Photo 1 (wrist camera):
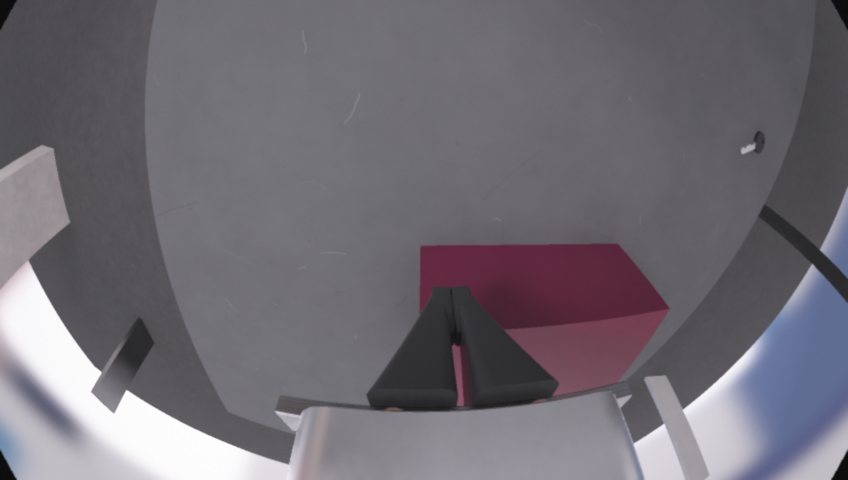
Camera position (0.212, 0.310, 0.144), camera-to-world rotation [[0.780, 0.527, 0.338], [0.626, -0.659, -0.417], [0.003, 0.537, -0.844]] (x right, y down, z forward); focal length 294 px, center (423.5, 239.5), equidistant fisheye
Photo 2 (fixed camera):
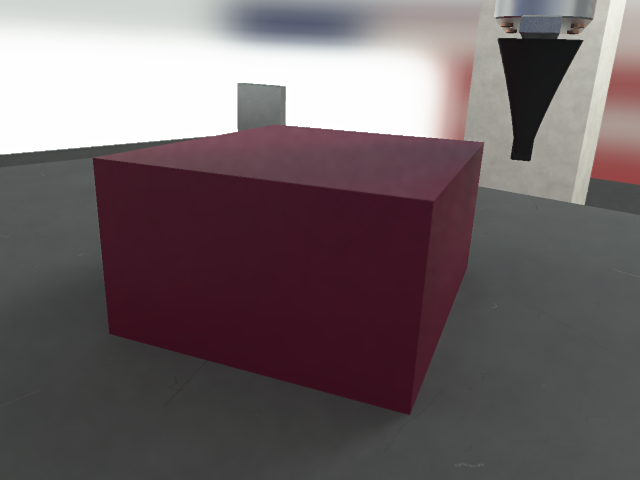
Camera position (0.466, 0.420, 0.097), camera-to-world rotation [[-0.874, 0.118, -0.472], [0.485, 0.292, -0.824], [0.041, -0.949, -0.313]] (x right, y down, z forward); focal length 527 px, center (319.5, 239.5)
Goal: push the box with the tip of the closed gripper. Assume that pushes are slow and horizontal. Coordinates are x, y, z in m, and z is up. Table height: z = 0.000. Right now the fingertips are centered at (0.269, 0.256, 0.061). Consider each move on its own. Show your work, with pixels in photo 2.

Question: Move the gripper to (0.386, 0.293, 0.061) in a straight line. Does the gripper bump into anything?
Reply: Path of the gripper's tip: (520, 158) to (344, 197)
Height above the table: 0.061 m to 0.061 m
After 0.036 m, a finger hits the box at (471, 157).
Answer: Yes.

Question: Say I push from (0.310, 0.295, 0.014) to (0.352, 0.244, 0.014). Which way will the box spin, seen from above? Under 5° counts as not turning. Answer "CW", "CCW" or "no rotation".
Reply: Center of mass: (322, 225)
Path: (509, 302) to (346, 272)
Looking along the push, its line passes 0.001 m left of the center of mass.
That leaves almost no lever to turn it.
Answer: no rotation

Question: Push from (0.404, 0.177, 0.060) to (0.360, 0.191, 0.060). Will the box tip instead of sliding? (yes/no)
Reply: Center of mass: (322, 225)
Path: (179, 145) to (277, 146)
The push is 0.060 m up, and the edge of the base is 0.064 m past the center of mass.
Tipping takes table friction over about 1.1, and most tables have less.
Answer: no
